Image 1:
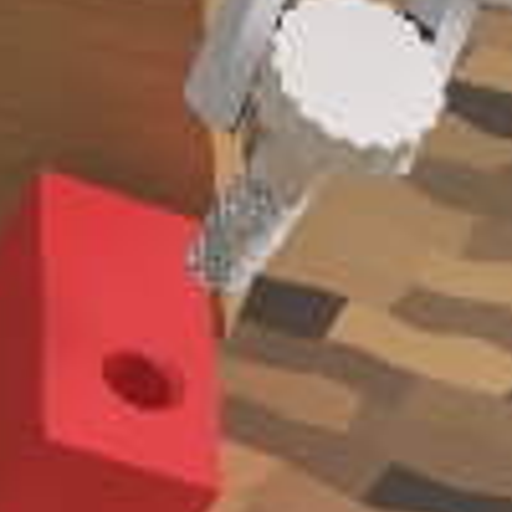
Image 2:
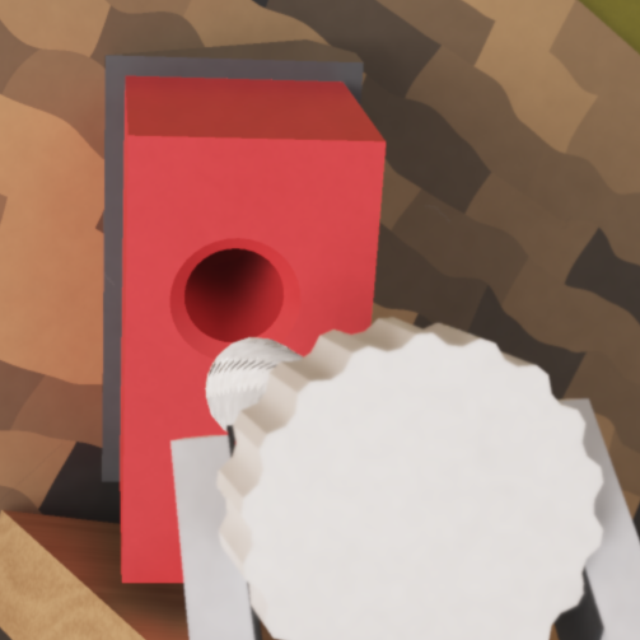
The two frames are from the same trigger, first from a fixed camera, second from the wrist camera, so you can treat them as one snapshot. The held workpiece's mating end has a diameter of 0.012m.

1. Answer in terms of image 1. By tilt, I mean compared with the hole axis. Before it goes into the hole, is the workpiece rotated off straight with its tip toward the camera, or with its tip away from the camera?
It's rotated with its tip away from the camera.
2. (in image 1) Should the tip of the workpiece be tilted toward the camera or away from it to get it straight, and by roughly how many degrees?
Toward the camera, 15.0°
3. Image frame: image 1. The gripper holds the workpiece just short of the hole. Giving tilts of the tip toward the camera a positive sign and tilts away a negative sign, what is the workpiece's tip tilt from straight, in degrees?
-15.0°
